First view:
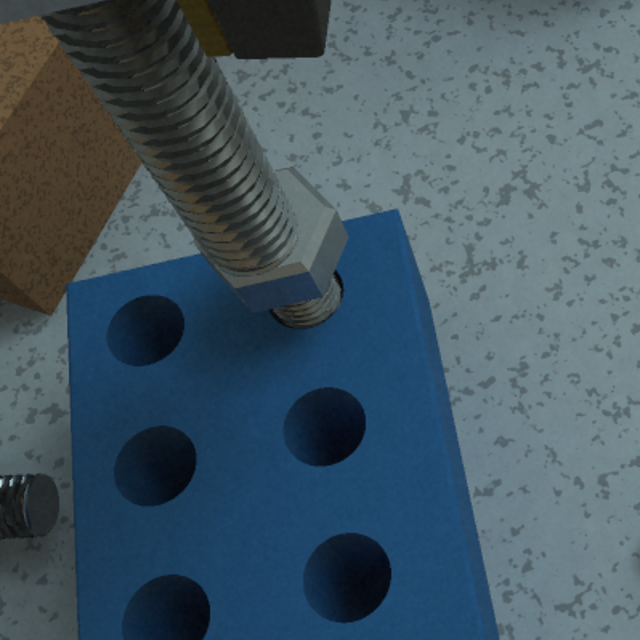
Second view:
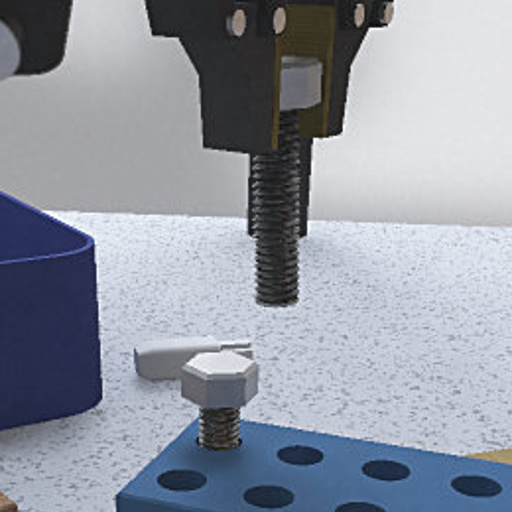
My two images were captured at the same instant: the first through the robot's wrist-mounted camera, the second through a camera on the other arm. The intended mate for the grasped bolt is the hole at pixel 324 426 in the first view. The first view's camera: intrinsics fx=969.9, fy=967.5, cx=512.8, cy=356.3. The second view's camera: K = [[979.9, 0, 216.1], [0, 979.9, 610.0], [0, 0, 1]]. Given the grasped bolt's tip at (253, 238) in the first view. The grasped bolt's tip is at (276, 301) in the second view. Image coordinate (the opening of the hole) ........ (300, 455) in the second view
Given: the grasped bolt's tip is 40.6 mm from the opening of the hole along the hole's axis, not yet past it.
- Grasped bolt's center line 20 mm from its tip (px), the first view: (191, 134)
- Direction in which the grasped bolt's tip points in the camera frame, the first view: [0.09, 0.44, 0.89]
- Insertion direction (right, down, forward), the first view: [0.07, 0.40, 0.91]
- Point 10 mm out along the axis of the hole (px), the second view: (302, 421)
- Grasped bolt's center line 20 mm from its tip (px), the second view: (276, 221)
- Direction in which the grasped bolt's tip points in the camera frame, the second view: [0.04, 0.84, 0.55]
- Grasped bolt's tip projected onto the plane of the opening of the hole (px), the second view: (269, 445)
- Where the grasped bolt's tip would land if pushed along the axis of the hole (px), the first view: (333, 365)
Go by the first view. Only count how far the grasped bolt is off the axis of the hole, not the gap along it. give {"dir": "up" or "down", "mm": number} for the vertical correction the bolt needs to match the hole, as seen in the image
{"dir": "down", "mm": 10.4}
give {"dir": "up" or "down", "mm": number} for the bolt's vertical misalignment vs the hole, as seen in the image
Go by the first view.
{"dir": "up", "mm": 10.4}
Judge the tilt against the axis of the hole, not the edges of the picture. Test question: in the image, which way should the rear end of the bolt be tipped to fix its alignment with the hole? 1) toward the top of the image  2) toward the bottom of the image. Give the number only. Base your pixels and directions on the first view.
2
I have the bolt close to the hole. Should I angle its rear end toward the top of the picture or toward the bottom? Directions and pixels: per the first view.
Bottom
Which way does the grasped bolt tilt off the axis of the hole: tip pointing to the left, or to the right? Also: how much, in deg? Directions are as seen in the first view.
Right, 1 degree
